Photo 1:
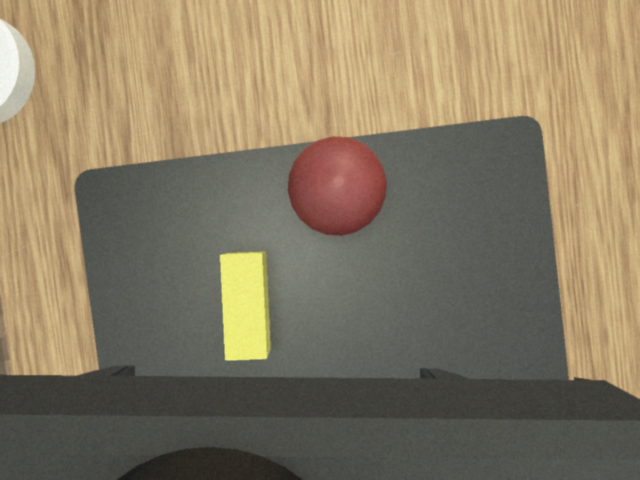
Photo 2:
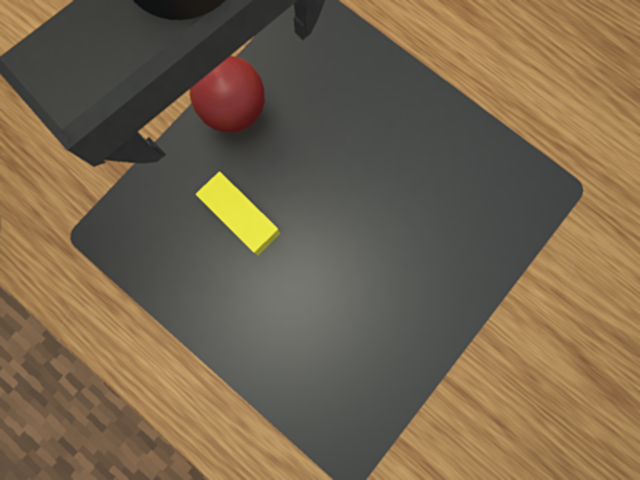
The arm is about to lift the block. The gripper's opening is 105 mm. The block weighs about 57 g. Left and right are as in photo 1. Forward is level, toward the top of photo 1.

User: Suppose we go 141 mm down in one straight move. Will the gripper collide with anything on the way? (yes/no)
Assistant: no
